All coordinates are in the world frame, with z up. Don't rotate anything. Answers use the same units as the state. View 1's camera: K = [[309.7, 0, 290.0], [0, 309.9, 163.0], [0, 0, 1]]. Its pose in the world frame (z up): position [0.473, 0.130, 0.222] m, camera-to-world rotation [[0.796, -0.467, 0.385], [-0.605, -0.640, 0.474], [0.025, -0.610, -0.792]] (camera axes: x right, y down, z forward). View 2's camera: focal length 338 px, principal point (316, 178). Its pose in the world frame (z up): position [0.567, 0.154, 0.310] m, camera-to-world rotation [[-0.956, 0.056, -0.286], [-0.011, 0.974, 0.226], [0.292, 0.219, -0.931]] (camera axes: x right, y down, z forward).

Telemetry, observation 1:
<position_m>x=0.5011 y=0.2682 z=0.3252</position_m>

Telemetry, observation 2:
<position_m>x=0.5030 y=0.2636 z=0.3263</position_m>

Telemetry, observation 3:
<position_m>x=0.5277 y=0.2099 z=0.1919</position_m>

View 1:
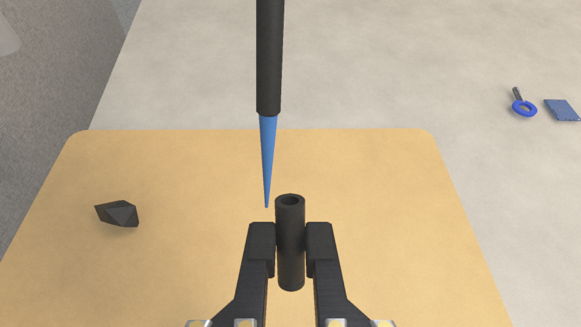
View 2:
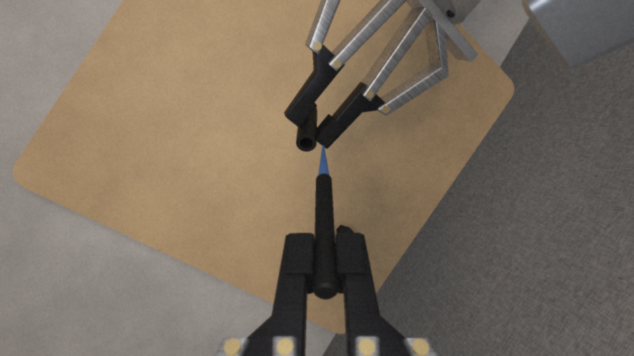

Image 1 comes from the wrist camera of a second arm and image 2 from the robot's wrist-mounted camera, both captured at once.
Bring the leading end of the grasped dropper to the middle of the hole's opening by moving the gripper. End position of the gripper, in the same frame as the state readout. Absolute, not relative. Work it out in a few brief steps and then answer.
Now at x=0.5277 y=0.2099 z=0.1919
Move by x=0.0100 y=-0.0019 z=-0.0024
x: 0.5277 + 0.0100 = 0.5377
y: 0.2099 - 0.0019 = 0.2080
z: 0.1919 - 0.0024 = 0.1895
So: x=0.5377 y=0.2080 z=0.1895

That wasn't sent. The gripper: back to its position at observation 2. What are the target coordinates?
x=0.5030 y=0.2636 z=0.3263
